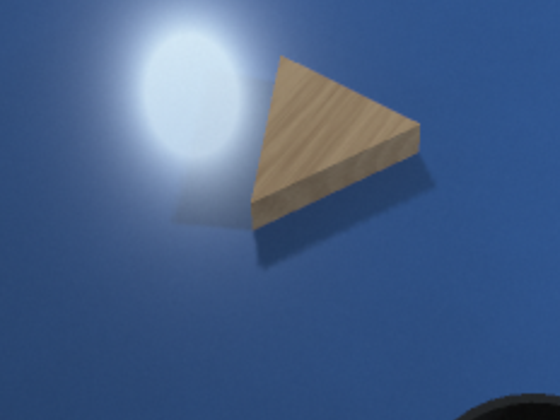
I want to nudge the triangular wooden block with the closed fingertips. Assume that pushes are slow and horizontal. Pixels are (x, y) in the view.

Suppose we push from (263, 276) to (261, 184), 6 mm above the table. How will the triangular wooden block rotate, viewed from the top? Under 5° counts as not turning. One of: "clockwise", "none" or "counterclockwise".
clockwise
